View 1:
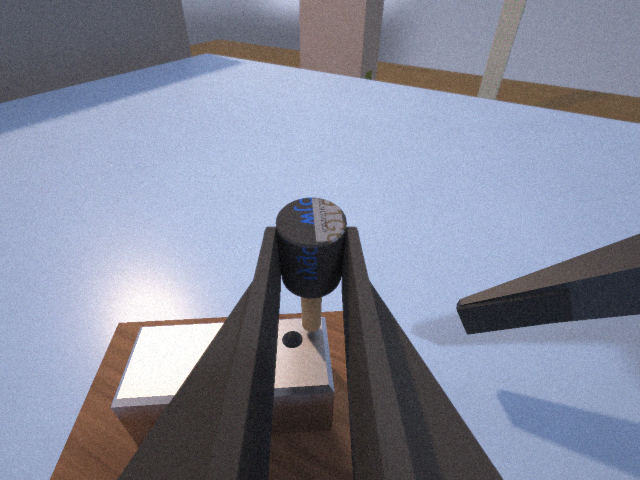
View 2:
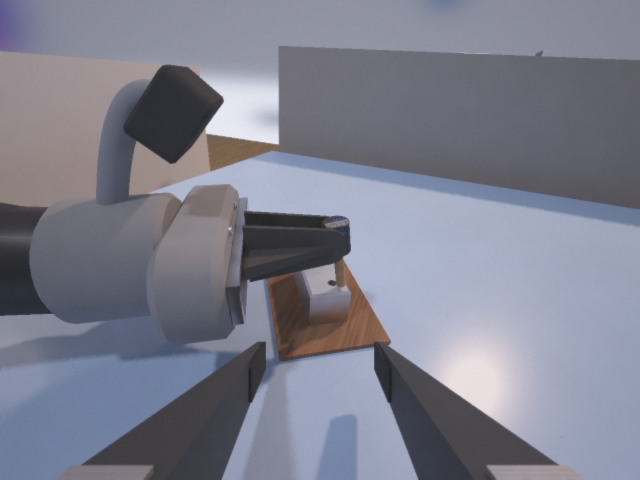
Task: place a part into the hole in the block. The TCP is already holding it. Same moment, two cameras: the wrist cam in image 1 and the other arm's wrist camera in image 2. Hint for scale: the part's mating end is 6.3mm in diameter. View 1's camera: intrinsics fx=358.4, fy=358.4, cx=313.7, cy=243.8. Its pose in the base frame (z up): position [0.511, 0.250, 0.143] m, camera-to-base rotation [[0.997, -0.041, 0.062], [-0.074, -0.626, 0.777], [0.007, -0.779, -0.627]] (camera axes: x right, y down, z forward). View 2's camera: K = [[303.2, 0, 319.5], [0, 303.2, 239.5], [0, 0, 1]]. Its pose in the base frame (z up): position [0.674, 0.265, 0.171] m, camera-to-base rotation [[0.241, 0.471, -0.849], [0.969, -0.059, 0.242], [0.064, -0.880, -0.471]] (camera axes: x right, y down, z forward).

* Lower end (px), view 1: (311, 323)
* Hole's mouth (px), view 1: (292, 339)
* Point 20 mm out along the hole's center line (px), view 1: (290, 297)
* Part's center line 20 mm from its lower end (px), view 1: (311, 288)
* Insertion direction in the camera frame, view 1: [-0.01, 0.78, 0.63]
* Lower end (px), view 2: (340, 284)
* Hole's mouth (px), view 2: (332, 283)
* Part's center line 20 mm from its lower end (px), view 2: (338, 260)
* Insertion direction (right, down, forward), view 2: [-0.06, 0.88, 0.47]
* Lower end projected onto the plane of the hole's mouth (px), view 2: (340, 288)
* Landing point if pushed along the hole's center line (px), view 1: (311, 328)
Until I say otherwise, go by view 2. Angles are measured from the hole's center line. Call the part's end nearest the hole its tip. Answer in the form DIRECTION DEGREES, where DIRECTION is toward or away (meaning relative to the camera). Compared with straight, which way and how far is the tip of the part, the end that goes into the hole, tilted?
away 2.6
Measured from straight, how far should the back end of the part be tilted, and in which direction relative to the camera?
2.6°, away from the camera
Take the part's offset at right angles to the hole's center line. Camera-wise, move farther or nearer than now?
Farther
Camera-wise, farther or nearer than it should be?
Nearer
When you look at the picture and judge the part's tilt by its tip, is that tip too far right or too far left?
The tip is too far right.
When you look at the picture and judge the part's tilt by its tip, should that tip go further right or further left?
The tip should go further left.
